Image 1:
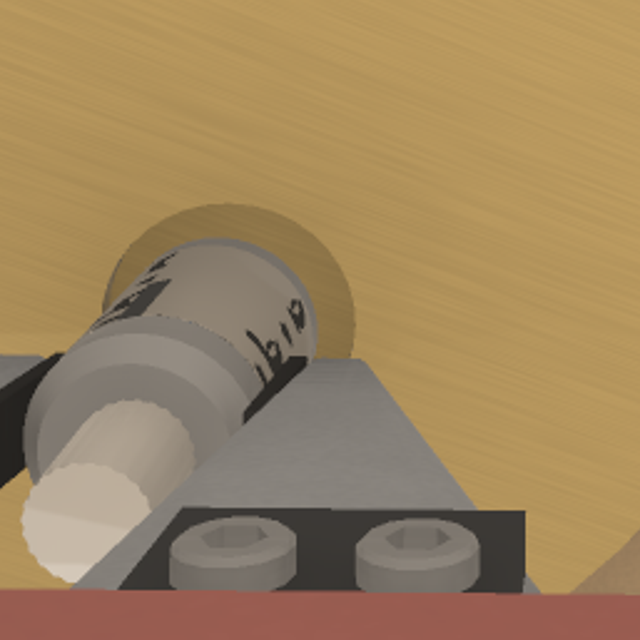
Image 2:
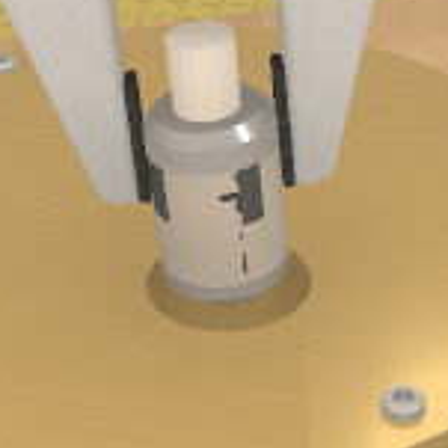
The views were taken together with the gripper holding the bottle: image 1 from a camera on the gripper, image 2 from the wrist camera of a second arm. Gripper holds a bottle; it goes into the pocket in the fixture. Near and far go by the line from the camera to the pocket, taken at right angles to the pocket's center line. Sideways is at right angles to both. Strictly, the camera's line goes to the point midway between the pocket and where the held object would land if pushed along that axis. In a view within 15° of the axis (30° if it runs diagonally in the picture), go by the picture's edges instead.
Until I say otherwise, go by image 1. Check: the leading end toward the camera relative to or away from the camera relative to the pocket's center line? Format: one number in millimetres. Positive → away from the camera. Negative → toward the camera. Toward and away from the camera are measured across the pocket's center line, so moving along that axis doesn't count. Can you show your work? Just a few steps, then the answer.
Image 1: leading end at (225, 323), pocket at (229, 324)
Image 2: leading end at (227, 273), pocket at (228, 281)
Let g be the gap along the axis, d the offset away from image 1's camera, and s the offset to the right in image 1
s ≈ -0.4 mm
In image 1 it looks 0.1 mm out along the axis: 0.39 g + 0.92 d = 0.1
In image 2 it looks 1.3 mm out along the axis: 0.82 g - 0.53 d - 0.23 s = 1.3
Solving: g = 1.2 mm, d = -0.4 mm
Answer: -0.4
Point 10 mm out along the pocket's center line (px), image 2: (227, 232)
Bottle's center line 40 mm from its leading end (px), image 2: (202, 61)
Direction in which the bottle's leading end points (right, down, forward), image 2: [0.10, 0.82, 0.57]
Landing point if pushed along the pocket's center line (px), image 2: (227, 279)
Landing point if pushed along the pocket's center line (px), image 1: (227, 319)

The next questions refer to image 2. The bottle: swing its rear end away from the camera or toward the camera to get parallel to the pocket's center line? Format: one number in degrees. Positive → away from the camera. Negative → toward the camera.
0
